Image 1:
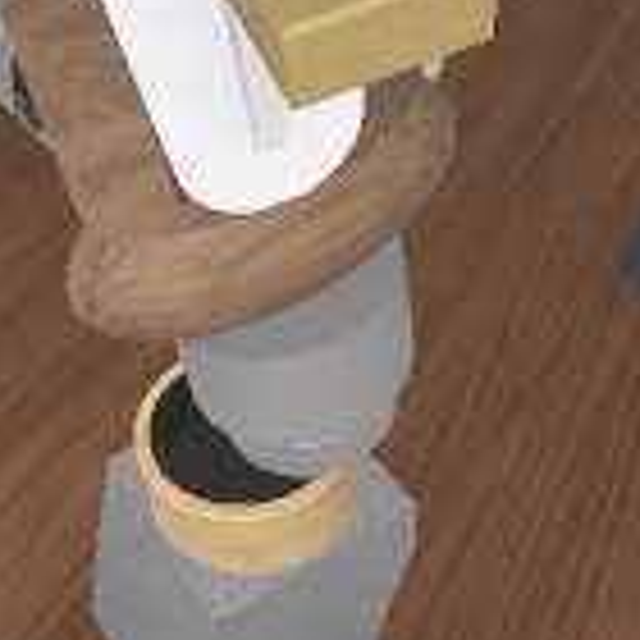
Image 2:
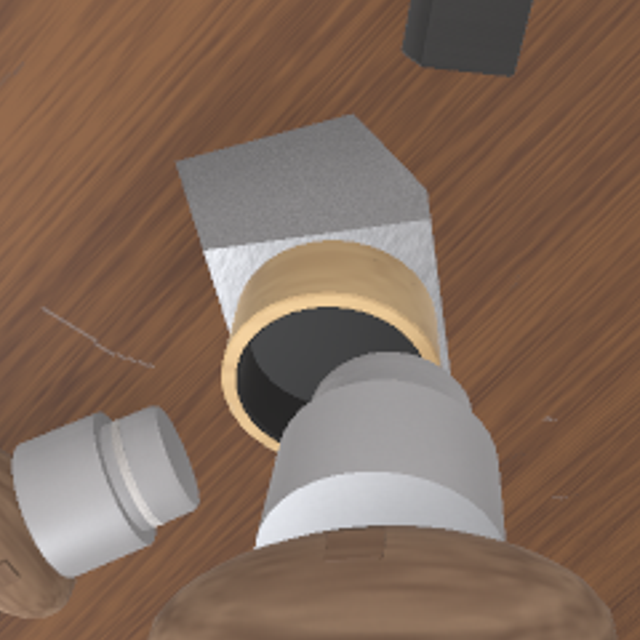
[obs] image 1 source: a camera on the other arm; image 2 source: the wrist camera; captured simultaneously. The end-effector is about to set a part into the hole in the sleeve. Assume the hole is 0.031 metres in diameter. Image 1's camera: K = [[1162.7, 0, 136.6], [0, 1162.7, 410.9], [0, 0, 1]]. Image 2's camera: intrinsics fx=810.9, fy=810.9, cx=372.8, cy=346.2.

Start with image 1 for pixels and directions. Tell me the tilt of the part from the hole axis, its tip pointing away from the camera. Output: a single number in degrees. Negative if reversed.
-1
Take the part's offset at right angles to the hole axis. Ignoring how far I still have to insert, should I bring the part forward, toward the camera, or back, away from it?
I should bring it back.
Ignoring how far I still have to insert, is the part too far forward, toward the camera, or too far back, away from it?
It's too far forward.
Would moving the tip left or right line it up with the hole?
left
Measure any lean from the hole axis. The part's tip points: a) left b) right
b
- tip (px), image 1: (310, 411)
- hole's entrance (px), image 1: (244, 423)
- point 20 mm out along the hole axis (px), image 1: (230, 343)
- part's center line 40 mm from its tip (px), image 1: (269, 227)
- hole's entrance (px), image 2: (332, 386)
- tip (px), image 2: (391, 415)
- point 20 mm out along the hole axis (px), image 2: (325, 472)
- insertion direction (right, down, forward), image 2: [0.01, -0.59, 0.81]
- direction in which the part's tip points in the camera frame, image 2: [0.07, -0.56, 0.83]
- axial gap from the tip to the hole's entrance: 2.3 mm
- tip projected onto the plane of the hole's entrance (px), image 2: (391, 406)
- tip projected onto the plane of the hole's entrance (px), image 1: (311, 419)
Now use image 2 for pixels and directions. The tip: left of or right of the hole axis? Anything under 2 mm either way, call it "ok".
right
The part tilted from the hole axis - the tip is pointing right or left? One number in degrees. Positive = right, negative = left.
4
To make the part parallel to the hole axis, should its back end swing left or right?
right
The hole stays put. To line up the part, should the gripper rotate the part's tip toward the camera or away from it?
Rotate the tip 2° toward the camera.
